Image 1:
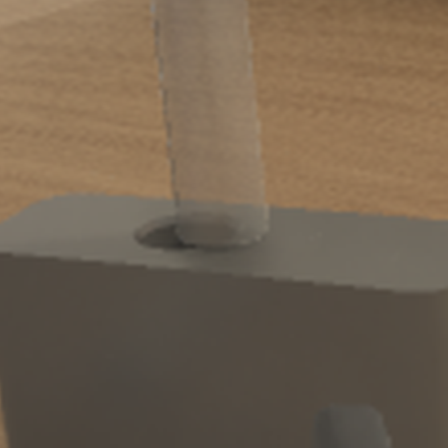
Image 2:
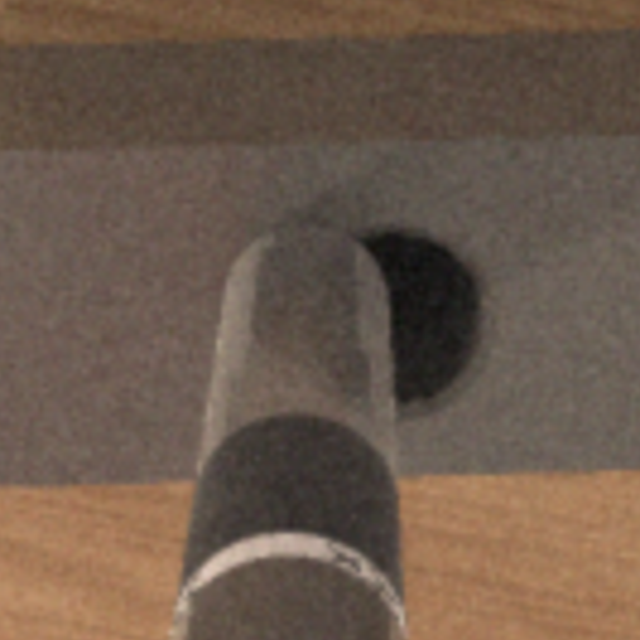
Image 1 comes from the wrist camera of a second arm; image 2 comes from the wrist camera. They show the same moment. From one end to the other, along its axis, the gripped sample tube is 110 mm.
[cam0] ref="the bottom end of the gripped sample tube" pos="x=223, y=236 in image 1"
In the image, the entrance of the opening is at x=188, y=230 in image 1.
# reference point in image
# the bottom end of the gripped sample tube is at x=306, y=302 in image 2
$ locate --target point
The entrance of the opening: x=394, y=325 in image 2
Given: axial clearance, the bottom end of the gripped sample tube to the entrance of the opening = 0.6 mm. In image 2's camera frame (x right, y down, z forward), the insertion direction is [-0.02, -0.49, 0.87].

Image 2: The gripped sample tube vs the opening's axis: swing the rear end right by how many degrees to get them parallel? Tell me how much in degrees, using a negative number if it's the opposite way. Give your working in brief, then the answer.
Tip at x=306, y=302
50 mm back along its center line: x=297, y=488
If it were straight, that would be at x=288, y=488
The difference has a component of 9.1 px right
At about 11.19 px/mm, that's 9.1 / 11.19 = 0.8 mm
Its rear end leans asin(0.8 / 50) = 1° that way, so its tip points left
So: -1
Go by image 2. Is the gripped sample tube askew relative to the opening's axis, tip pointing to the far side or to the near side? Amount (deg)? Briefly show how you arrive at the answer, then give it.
Tip at x=306, y=302
50 mm back along its center line: x=297, y=488
If it were straight, that would be at x=288, y=488
The difference has a component of 0.2 px to the near side
At about 10.31 px/mm, that's 0.2 / 10.31 = 0.0 mm
Its rear end leans asin(0.0 / 50) = 0° that way
So: 0°
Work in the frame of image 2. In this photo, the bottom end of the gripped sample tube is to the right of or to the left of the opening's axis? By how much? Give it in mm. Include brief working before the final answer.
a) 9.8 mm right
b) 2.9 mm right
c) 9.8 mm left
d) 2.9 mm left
Tip at x=306, y=302, opening at x=394, y=325
Gap along the axis ≈ 0.6 mm
Pushed straight in, it lands at x=306, y=300
Its miss has a component of 88.6 px left
Scale that way ≈ 9.0 px/mm
Offset = 88.6 / 9.0 = 9.8 mm
So: c
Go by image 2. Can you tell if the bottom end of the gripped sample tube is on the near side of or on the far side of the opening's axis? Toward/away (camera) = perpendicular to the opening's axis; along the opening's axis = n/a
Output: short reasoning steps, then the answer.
Image 2: tip at x=306, y=302, opening at x=394, y=325
Image 1: tip at x=223, y=236, opening at x=188, y=230
Let g be the gap along the axis, d the offset away from image 2's camera, and s the offset to the right in image 2
s ≈ -9.8 mm
In image 2 it looks -2.5 mm out along the axis: 0.33 g + 0.94 d + 0.06 s = -2.5
In image 1 it looks -1.8 mm out along the axis: 0.95 g + 0.27 d + 0.18 s = -1.8
Solving: g = 0.6 mm, d = -2.2 mm
So: near side
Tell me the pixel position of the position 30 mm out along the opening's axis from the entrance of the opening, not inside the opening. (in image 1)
x=174, y=89
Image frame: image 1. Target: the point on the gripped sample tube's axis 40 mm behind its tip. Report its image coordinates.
x=202, y=41
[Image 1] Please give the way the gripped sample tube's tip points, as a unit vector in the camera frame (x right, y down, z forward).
[0.12, 0.90, 0.42]
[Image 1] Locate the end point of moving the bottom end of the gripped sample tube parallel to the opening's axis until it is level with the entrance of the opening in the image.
x=223, y=239
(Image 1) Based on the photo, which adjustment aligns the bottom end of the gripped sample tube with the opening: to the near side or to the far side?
far side
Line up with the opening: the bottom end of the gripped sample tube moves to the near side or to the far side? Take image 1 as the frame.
far side
